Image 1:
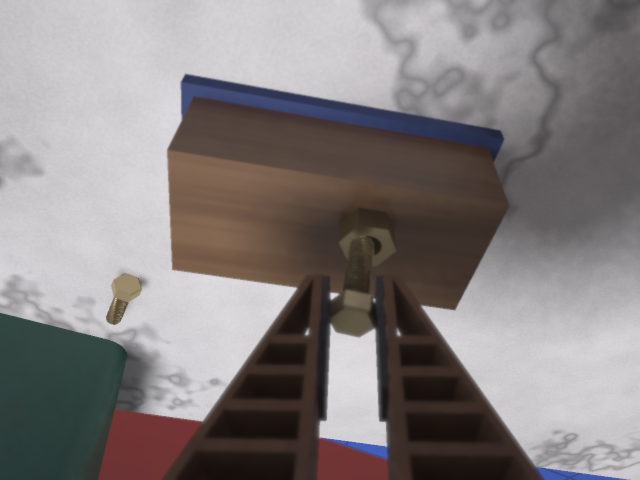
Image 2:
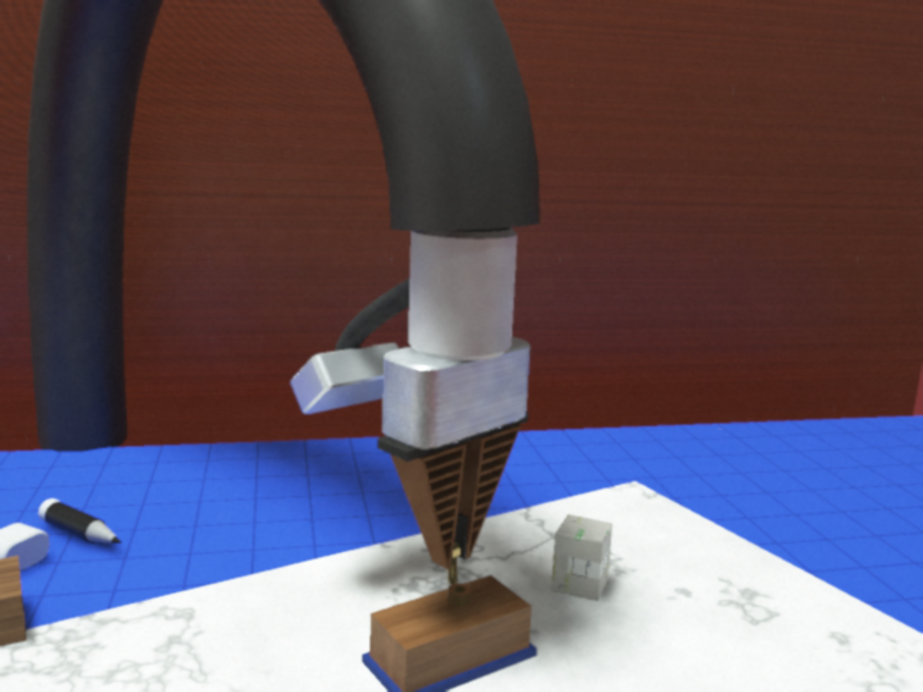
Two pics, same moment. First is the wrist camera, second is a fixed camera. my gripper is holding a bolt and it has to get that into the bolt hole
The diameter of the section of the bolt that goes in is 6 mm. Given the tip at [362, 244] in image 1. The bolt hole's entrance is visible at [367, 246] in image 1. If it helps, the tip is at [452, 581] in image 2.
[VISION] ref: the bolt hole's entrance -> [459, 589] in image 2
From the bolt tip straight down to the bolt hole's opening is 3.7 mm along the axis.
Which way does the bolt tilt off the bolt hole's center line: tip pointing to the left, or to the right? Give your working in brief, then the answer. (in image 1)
Tip at [362, 244]
20 mm back along its center line: [353, 308]
If it were straight, that would be at [363, 308]
The difference has a component of 9.5 px to the left
At about 4.74 px/mm, that's 9.5 / 4.74 = 2.0 mm
Its tail end leans asin(2.0 / 20) = 6° that way, so its tip points to the right
So: right

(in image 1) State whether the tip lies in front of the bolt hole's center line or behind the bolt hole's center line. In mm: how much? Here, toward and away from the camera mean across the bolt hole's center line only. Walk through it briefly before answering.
Image 1: tip at [362, 244], bolt hole at [367, 246]
Image 2: tip at [452, 581], bolt hole at [459, 589]
Let g be the gap along the axis, d the offset away from image 1's camera, and s the offset to the right in image 1
s ≈ -1.4 mm
In image 1 it looks -0.5 mm out along the axis: 0.68 g + 0.73 d + 0.01 s = -0.5
In image 2 it looks 4.1 mm out along the axis: 0.86 g - 0.34 d + 0.38 s = 4.1
Solving: g = 3.7 mm, d = -4.2 mm
So: 4.2 mm in front

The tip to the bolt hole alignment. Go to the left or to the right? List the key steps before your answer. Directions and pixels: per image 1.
Tip at [362, 244], bolt hole at [367, 246]
Gap along the axis ≈ 3.7 mm
Pushed straight in, it lands at [361, 234]
Its miss has a component of 5.5 px to the left
Scale that way ≈ 4.04 px/mm
Offset = 5.5 / 4.04 = 1.4 mm
So: right

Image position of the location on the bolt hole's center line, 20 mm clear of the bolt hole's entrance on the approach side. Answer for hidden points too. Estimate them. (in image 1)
[369, 308]

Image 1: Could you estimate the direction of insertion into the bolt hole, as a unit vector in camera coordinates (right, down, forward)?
[0.03, -0.67, 0.74]

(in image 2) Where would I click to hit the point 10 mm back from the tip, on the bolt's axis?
[452, 566]

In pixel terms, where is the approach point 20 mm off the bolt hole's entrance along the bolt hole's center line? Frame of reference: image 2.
[460, 558]

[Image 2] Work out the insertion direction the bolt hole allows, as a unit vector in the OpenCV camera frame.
[-0.04, 0.97, 0.25]

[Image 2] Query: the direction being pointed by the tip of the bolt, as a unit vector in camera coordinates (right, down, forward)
[0.03, 0.94, 0.33]

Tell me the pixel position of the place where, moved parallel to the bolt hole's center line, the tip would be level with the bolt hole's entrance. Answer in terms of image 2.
[452, 587]
